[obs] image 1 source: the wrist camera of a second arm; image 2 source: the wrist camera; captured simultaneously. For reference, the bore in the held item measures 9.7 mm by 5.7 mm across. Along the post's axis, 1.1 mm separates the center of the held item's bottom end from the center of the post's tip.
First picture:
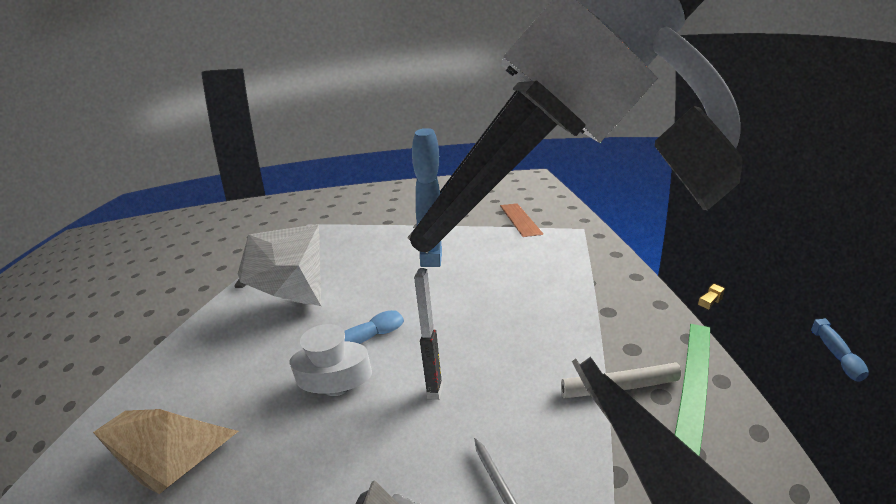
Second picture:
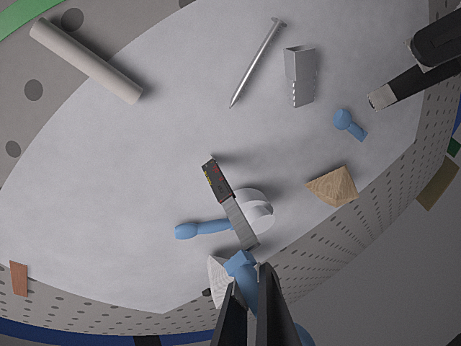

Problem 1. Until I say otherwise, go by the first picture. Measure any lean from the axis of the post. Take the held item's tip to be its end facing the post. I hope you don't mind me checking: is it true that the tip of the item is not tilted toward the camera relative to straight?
Yes
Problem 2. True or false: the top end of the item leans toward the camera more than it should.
True
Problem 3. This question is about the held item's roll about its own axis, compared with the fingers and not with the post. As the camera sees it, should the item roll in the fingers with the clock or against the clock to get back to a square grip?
with the clock
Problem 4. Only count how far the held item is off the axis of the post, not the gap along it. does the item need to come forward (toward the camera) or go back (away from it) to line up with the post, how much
forward, 9.2 mm
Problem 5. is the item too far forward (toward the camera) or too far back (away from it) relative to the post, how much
too far back, 9.2 mm
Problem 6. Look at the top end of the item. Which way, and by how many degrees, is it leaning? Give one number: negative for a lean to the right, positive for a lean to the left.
-2°
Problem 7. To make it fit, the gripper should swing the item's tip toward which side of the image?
Right
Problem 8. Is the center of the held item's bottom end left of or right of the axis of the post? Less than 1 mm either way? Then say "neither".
Right
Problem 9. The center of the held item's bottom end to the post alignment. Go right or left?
Left
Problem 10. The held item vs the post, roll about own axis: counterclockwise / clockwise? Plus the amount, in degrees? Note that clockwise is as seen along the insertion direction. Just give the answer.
Counterclockwise, 7°
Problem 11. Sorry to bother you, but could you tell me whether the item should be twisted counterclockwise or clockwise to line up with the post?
Clockwise
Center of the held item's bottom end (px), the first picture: [431, 260]
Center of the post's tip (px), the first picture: [420, 271]
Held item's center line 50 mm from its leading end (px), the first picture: [426, 173]
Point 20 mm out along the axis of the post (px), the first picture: [416, 236]
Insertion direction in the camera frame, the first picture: [0.08, 0.90, 0.42]
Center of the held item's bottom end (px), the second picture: [237, 258]
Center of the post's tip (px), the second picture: [253, 249]
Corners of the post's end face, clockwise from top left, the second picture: [248, 251], [257, 245], [259, 246], [250, 252]
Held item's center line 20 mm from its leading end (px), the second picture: [252, 286]
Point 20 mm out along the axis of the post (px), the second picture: [269, 277]
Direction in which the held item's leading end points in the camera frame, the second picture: [-0.40, -0.54, 0.74]
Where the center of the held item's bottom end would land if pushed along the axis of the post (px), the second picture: [236, 257]
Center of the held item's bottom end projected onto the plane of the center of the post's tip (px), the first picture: [431, 262]
